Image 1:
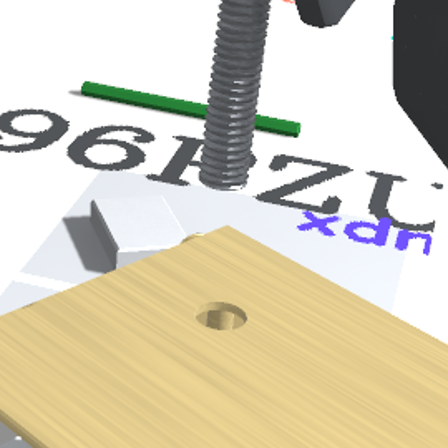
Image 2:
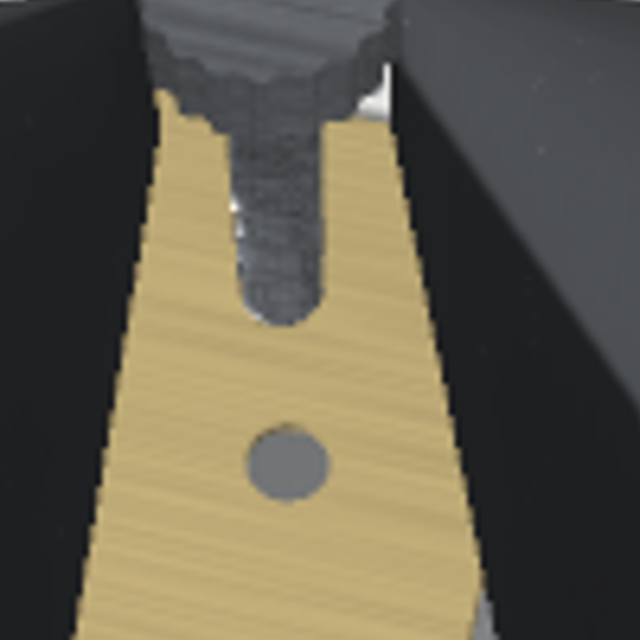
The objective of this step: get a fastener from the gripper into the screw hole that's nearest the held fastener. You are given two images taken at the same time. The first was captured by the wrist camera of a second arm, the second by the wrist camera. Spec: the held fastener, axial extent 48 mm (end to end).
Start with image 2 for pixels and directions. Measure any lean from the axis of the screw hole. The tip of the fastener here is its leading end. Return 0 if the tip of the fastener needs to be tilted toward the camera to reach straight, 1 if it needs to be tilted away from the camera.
0
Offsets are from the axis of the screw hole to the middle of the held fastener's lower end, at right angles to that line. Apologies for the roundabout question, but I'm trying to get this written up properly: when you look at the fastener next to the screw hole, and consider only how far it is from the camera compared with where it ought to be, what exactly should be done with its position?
Move it closer to the camera
